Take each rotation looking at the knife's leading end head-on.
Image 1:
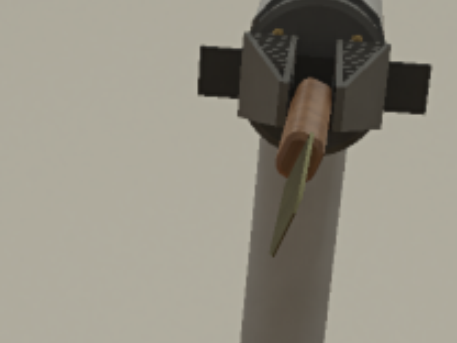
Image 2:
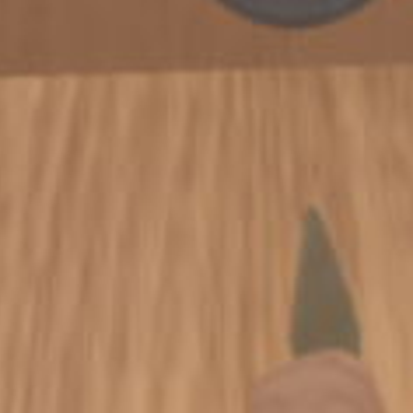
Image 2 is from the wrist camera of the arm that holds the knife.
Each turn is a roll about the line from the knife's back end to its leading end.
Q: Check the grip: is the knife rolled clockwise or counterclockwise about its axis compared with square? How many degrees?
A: clockwise, 21°
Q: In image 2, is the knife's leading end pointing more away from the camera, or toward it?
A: away
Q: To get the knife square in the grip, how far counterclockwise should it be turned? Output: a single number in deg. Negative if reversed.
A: 21
